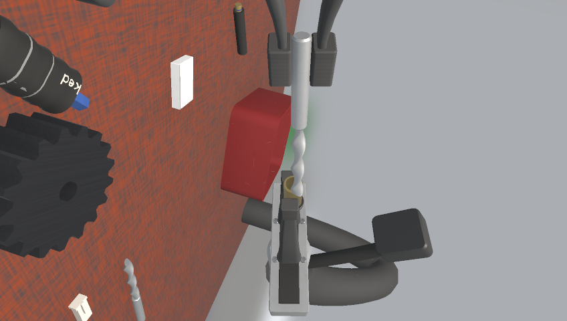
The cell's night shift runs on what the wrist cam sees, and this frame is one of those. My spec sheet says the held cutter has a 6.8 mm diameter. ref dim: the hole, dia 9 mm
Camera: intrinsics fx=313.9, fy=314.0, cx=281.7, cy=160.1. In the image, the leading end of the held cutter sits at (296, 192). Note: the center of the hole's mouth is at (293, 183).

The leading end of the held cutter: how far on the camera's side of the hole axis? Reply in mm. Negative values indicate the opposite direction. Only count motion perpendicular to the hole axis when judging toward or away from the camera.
11
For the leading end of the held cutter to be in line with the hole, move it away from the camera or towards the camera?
Away
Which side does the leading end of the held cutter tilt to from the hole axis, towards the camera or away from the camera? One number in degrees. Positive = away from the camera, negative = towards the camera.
-9.5
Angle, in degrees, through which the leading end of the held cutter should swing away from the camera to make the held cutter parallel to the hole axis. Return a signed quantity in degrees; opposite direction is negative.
9.5
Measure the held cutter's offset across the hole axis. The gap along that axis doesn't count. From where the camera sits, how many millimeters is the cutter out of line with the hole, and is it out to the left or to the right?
2 mm, to the right
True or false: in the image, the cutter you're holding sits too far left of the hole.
False
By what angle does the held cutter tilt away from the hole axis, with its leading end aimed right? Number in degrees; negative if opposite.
0.6
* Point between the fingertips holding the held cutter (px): (300, 77)
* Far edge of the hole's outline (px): (293, 177)
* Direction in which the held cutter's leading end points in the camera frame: [0.02, 0.67, 0.75]
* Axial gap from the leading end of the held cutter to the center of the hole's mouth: 10 mm
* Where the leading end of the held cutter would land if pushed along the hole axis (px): (296, 200)
